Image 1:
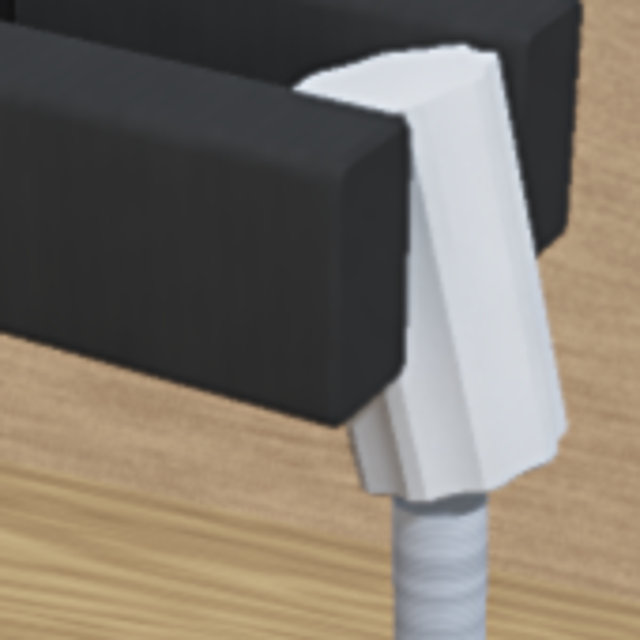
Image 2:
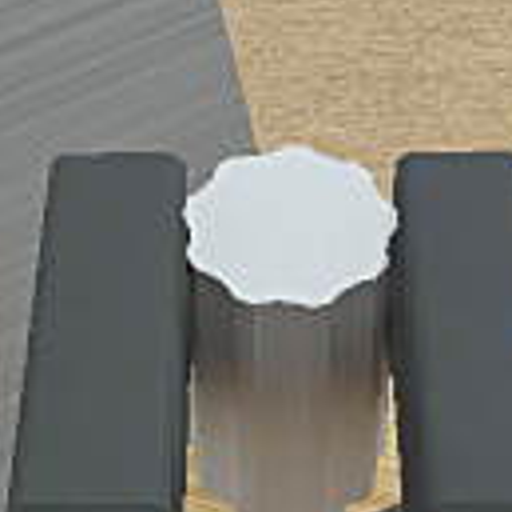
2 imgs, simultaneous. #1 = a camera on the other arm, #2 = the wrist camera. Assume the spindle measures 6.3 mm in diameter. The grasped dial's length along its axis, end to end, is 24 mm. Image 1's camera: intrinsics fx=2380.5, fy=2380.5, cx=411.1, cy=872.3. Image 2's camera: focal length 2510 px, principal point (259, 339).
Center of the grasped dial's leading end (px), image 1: (460, 456)
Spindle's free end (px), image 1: (440, 497)
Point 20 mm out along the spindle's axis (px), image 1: (442, 192)
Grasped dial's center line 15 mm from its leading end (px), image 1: (412, 230)
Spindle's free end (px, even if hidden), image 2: (301, 490)
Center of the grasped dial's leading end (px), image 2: (288, 452)
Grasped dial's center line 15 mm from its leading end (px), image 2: (289, 315)
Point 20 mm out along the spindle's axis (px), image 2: (282, 267)
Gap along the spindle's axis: 2.8 mm
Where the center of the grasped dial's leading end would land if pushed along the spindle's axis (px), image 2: (290, 481)
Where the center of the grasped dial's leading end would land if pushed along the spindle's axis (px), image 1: (460, 495)

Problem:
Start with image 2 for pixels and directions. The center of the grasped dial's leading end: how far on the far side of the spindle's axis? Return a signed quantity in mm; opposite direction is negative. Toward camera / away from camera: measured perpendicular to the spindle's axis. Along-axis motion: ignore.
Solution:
1.1

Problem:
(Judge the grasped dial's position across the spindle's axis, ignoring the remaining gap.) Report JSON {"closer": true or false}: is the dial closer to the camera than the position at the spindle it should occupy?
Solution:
{"closer": false}

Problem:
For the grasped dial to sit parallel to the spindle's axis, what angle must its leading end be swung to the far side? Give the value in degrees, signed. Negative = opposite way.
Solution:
-11.7

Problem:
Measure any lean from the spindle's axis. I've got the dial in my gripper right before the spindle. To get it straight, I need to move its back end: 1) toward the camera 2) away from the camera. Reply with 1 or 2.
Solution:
2

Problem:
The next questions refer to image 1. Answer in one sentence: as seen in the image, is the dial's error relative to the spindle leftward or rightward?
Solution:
Its error is rightward.

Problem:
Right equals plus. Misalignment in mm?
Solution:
1.3 mm

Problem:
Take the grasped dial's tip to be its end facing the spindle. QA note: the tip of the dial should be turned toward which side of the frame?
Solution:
Left

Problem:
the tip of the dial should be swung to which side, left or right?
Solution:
left
